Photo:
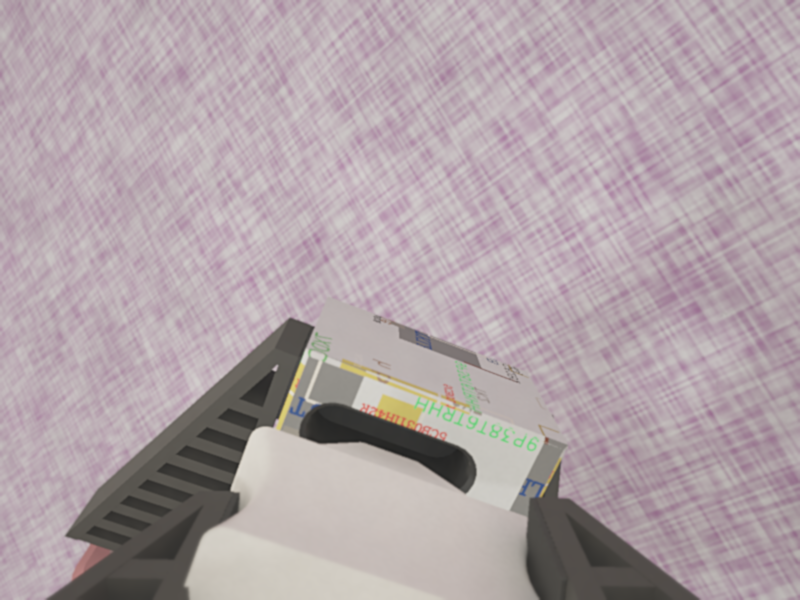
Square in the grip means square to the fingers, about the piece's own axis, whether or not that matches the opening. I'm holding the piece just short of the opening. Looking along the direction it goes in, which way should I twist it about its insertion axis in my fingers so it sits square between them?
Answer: Counterclockwise
